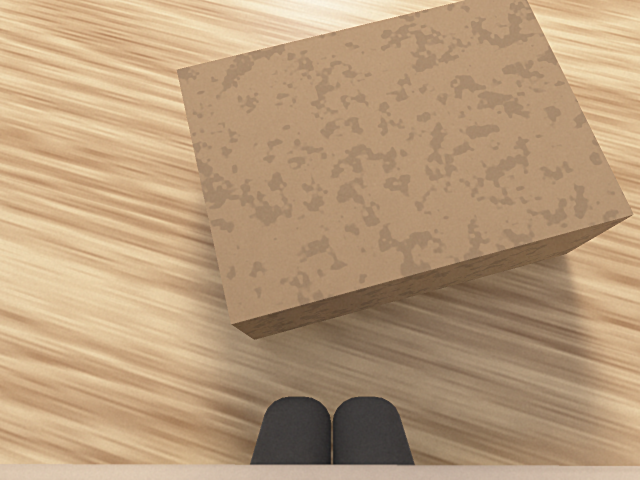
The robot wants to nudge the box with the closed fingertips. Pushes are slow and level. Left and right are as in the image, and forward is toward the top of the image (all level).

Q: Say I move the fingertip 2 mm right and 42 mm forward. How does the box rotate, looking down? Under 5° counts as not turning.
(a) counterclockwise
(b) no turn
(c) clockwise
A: c

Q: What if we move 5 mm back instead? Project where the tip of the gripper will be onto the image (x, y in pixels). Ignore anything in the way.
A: (332, 448)
